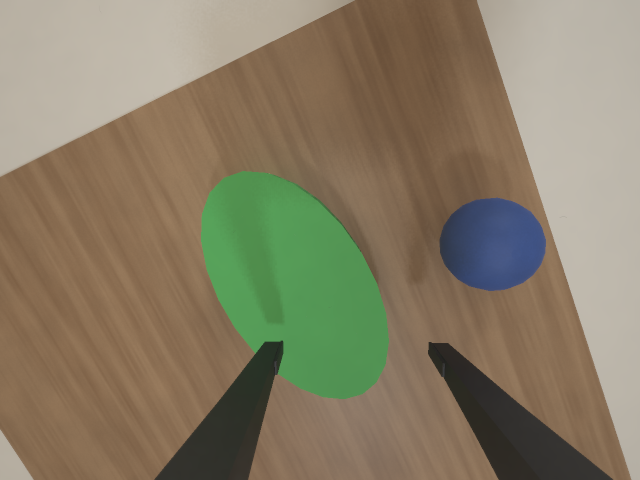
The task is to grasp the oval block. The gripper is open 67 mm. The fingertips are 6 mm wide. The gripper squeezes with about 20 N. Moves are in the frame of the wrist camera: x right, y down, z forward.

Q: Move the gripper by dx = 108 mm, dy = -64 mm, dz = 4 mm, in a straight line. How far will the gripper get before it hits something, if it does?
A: About 87 mm
